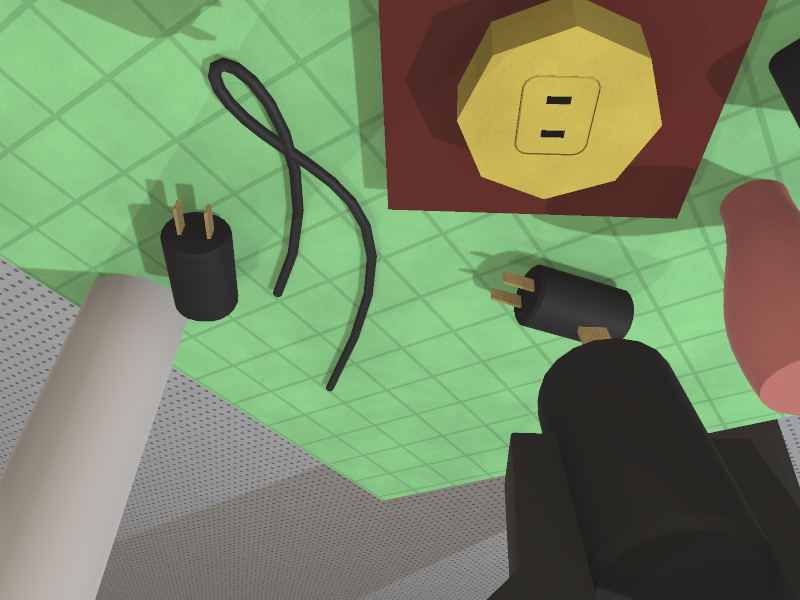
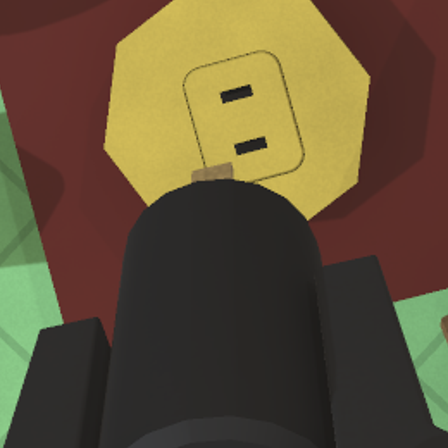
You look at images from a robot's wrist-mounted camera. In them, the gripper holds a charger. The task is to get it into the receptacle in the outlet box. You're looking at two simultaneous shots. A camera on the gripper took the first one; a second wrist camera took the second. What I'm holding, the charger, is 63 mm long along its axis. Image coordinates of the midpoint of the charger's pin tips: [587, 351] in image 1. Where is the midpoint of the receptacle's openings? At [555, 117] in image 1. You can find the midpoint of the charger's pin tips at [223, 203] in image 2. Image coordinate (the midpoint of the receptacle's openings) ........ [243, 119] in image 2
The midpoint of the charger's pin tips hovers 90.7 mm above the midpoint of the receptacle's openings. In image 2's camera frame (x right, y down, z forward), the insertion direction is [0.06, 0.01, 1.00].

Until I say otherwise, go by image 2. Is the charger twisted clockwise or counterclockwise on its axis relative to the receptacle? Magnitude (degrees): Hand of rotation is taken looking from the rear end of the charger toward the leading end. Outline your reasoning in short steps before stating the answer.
Across its leading end, its midline runs from [203, 207] to [242, 198]
Matched to the receptacle, that would run from [204, 207] to [242, 198]
So it's rolled about 1° clockwise
Answer: 1° clockwise
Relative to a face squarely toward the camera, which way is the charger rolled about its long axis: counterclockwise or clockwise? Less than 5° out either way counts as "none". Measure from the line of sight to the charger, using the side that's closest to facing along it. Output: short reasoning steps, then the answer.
Across its leading end, its midline runs from [203, 207] to [242, 198]
Square to the camera, that would run from [203, 203] to [243, 203]
So it's rolled about 15° counterclockwise
Answer: counterclockwise
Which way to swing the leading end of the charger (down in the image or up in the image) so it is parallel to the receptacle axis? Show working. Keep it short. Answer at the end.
Leading end at [223, 203]
50 mm back along its center line: [224, 444]
If it were straight, that would be at [199, 299]
The difference has a component of 154.6 px down in the image
At about 8.75 px/mm, that's 154.6 / 8.75 = 17.7 mm
Its rear end leans asin(17.7 / 50) = 21° that way, so its leading end points up in the image
Answer: down
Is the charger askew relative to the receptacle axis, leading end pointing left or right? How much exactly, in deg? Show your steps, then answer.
Leading end at [223, 203]
50 mm back along its center line: [224, 444]
If it were straight, that would be at [199, 299]
The difference has a component of 23.5 px right
At about 8.71 px/mm, that's 23.5 / 8.71 = 2.7 mm
Its rear end leans asin(2.7 / 50) = 3° that way, so its leading end points left
Answer: 3° left
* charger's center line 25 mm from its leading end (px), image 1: [614, 423]
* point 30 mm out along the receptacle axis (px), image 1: [564, 179]
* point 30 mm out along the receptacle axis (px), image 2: [238, 140]
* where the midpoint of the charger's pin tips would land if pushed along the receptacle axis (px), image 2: [244, 119]
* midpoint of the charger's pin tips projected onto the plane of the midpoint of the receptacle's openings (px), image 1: [555, 118]
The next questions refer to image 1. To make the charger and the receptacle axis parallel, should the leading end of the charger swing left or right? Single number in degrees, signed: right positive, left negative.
8
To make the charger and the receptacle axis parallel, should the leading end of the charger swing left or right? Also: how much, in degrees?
8° right
